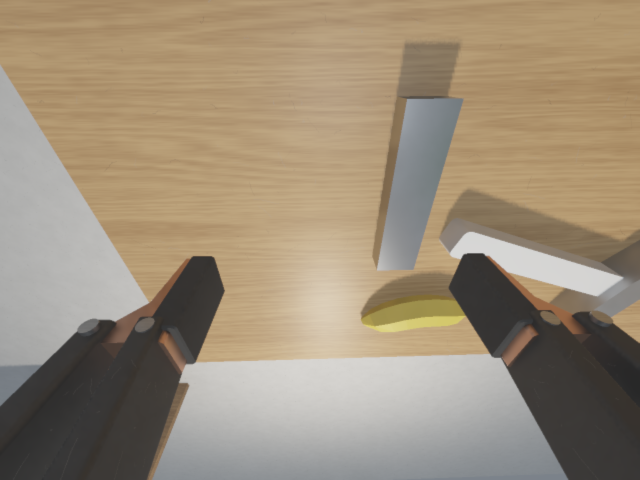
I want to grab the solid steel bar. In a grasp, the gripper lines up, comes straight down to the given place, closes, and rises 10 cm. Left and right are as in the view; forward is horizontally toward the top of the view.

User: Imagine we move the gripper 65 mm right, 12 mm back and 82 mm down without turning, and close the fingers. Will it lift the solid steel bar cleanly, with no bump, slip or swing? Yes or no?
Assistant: Yes

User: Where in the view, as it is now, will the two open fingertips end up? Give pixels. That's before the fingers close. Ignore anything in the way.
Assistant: (350, 207) and (481, 206)
